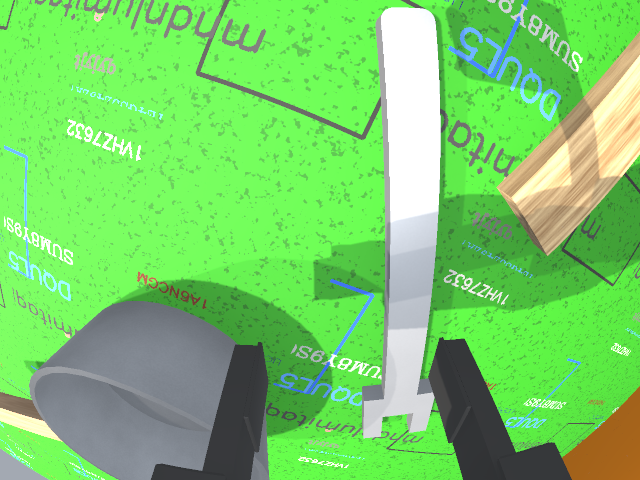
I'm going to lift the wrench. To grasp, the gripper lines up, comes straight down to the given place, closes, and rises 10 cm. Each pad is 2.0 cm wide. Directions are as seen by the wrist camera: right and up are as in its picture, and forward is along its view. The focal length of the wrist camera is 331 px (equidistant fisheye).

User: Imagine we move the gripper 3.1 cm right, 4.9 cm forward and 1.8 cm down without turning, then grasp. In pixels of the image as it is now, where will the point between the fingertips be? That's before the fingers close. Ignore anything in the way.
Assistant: (403, 358)

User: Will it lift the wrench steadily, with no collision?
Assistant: Yes.
